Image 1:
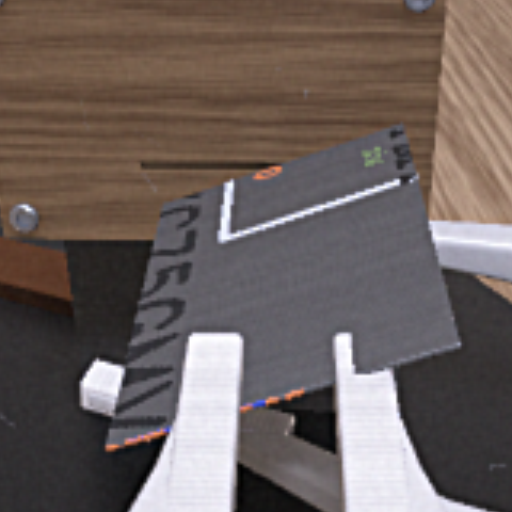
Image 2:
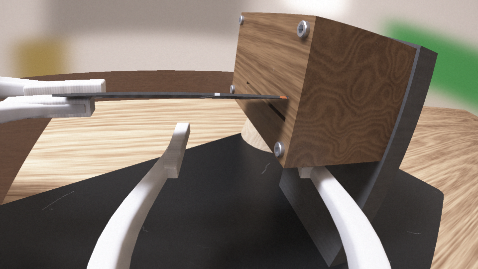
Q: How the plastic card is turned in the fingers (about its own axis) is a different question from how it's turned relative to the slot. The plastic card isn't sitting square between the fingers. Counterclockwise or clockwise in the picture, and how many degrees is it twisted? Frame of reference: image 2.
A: Counterclockwise, 19.6°

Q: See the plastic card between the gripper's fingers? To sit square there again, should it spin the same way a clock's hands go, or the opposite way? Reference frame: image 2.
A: It should spin the same way as a clock's hands, by 19.6°.

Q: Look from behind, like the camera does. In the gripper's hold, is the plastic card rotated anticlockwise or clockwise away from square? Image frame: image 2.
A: It's rotated anticlockwise by 19.6 degrees.

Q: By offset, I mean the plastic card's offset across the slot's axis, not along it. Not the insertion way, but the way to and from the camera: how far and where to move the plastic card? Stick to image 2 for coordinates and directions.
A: 2.8 mm farther from the camera

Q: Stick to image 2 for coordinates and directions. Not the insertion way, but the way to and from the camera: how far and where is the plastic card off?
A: 2.8 mm too close to the camera

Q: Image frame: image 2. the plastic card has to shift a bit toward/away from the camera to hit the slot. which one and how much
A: away, 2.8 mm

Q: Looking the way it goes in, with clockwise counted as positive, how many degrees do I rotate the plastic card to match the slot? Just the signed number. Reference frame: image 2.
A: +19.6

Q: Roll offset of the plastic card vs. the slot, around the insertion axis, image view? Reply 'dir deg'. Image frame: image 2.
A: ccw 19.6
